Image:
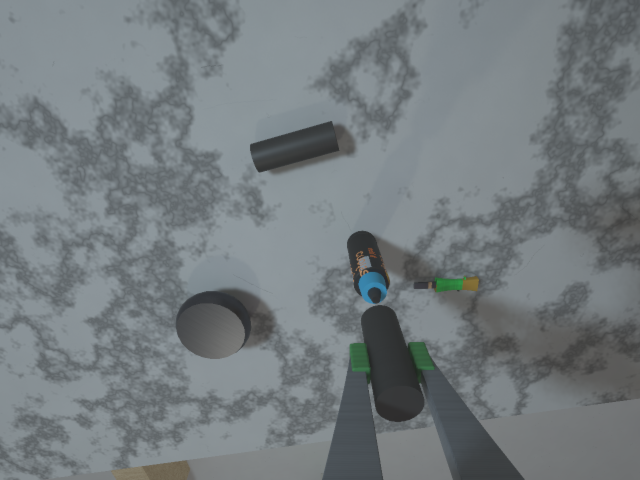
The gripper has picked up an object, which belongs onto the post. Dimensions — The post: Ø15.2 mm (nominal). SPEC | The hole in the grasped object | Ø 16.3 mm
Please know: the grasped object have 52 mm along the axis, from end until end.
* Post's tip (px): (376, 300)
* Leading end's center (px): (378, 320)
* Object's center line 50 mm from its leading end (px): (398, 399)
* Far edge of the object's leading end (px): (382, 334)
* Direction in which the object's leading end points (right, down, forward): [0.00, -0.40, 0.92]
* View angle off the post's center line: 33°
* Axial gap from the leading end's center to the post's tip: 11.2 mm
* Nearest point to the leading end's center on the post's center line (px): (379, 312)
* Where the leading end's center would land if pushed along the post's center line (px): (375, 307)
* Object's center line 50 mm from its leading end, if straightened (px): (398, 398)
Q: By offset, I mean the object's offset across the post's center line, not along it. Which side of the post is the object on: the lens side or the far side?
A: the far side
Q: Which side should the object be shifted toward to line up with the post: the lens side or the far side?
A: the lens side
